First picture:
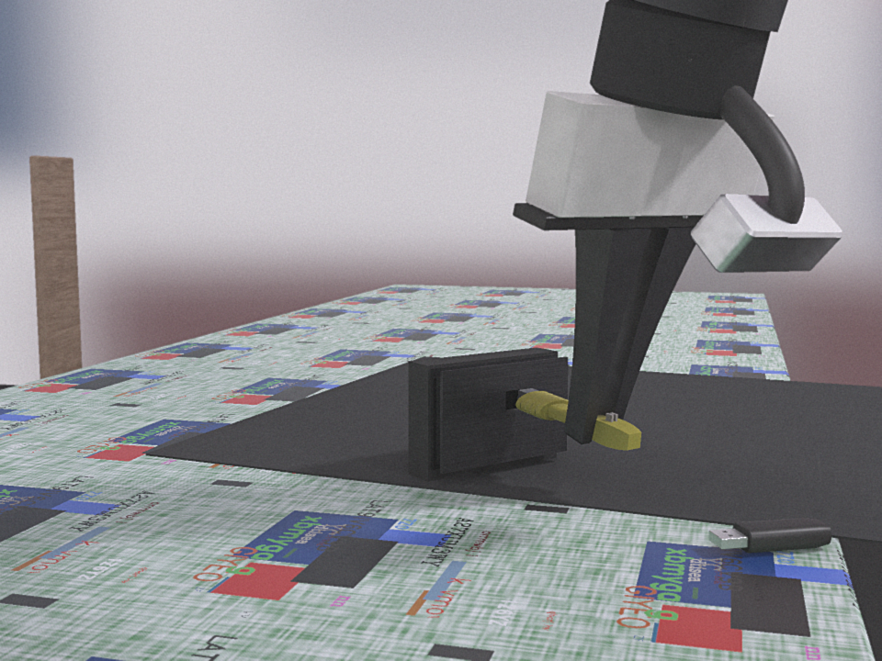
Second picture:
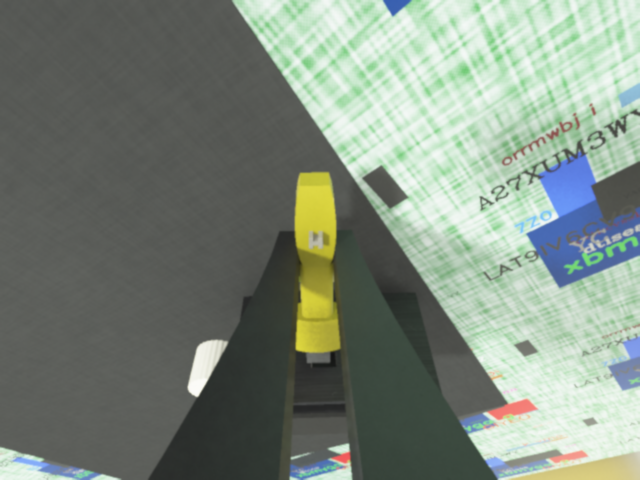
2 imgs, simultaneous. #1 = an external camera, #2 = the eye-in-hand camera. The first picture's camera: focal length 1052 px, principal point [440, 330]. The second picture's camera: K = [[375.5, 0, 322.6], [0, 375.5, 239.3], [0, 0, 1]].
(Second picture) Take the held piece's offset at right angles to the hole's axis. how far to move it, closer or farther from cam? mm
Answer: farther, 2.2 mm

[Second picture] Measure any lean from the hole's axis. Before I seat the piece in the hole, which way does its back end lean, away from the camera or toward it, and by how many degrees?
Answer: Away from the camera, by 6 degrees.

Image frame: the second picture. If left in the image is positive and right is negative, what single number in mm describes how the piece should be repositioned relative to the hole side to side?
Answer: -2.3 mm
